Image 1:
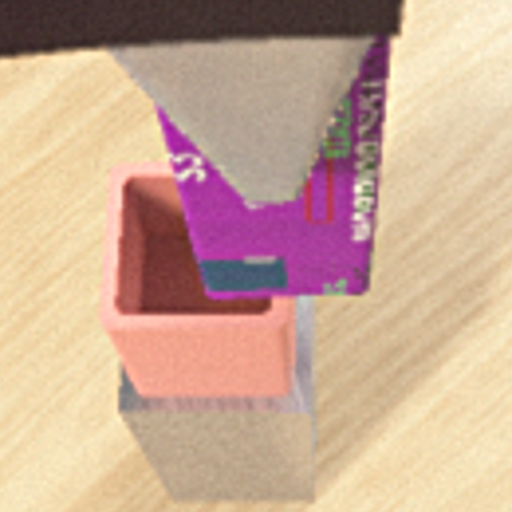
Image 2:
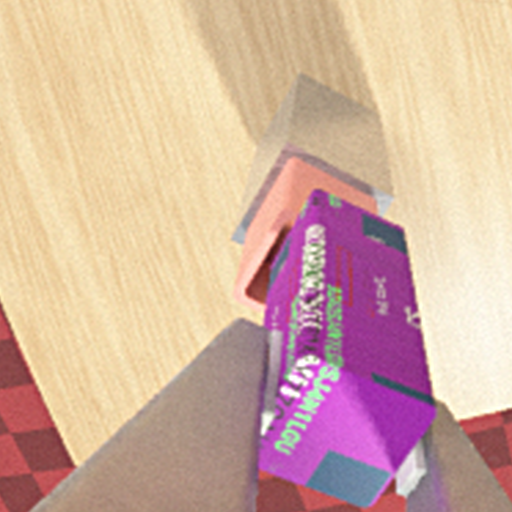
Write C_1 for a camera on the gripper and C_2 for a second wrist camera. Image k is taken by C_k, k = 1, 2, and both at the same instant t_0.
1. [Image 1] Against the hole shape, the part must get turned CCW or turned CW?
CW

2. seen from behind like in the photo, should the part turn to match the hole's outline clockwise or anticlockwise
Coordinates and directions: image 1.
clockwise

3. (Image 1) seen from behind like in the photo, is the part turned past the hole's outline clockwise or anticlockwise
anticlockwise

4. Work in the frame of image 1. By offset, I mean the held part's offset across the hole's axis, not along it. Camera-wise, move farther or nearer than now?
Farther

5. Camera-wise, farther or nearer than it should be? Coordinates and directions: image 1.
Nearer

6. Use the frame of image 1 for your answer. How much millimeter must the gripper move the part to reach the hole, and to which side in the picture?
13 mm to the left

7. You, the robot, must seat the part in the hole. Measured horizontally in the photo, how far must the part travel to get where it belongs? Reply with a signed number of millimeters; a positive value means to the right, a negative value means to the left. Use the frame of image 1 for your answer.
-13 mm

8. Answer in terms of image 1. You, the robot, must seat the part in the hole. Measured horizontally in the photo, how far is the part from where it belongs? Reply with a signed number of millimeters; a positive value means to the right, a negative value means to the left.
+13 mm
